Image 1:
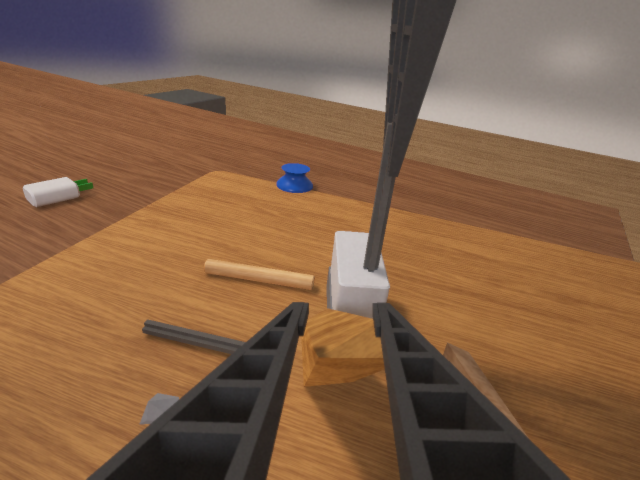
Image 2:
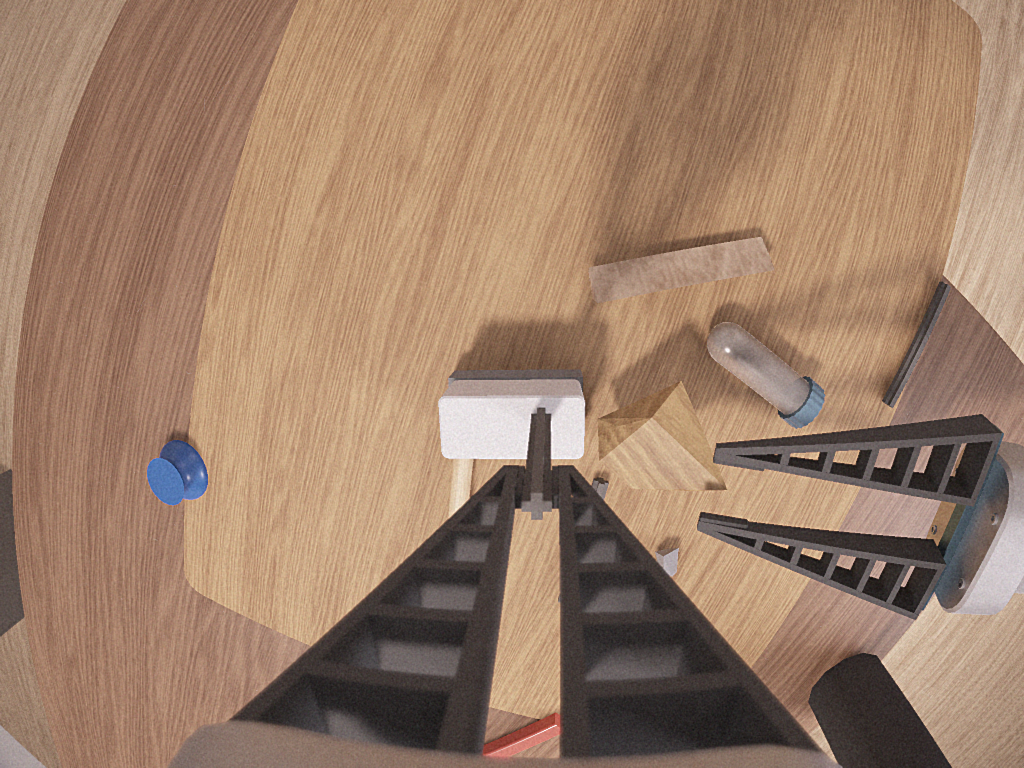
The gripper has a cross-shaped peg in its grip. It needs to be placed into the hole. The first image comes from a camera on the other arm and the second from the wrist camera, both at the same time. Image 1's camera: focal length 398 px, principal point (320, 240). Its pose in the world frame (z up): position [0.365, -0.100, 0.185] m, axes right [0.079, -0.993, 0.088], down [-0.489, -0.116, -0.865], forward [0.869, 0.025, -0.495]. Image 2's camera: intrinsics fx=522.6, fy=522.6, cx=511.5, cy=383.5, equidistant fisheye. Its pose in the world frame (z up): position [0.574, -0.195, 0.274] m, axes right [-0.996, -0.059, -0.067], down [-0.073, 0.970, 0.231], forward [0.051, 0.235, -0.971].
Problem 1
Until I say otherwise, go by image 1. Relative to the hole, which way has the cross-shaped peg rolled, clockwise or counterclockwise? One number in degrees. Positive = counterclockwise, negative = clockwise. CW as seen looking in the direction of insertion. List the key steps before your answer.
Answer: Across its tip, its midline runs from (363, 266) to (377, 267)
Matched to the hole, that would run from (363, 266) to (377, 267)
So it's rolled about 0°
=> 0

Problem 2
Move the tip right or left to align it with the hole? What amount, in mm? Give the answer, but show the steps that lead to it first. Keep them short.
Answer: Tip at (370, 266), hole at (370, 268)
Gap along the axis ≈ 1.0 mm
Pushed straight in, it lands at (370, 268)
Its miss has a component of 0.0 px left
Scale that way ≈ 1.64 px/mm
Offset = 0.0 / 1.64 = 0.0 mm
=> 0.0 mm

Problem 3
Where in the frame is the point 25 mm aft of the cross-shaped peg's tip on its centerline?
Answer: (377, 231)

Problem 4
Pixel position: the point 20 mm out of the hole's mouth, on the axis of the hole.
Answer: (375, 240)

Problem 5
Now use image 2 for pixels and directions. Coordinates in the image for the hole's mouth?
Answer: (541, 417)

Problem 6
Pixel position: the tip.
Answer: (541, 417)

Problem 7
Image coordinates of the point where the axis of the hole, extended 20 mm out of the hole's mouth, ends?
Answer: (540, 431)

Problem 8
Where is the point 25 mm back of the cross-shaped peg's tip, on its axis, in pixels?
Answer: (540, 436)

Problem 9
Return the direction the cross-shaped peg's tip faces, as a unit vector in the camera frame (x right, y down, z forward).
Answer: [0.07, -0.23, 0.97]

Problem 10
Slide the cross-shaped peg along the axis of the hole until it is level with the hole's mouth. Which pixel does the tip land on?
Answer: (541, 417)

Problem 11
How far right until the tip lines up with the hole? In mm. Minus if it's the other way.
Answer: 0.0
